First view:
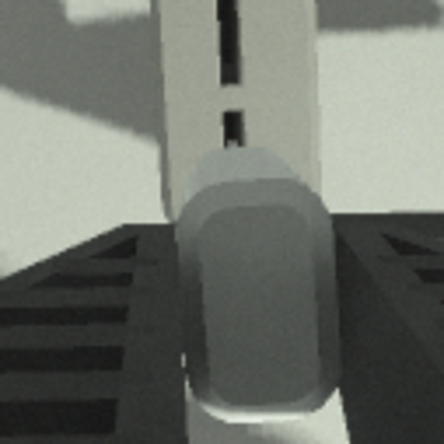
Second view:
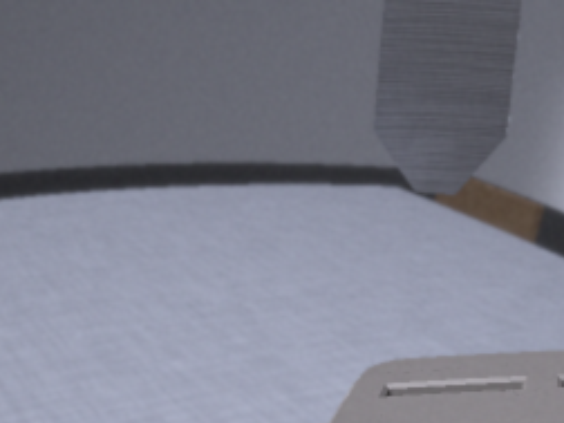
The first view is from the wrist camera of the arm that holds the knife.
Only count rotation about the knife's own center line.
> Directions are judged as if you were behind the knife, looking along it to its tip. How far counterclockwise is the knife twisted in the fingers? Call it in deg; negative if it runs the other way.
4
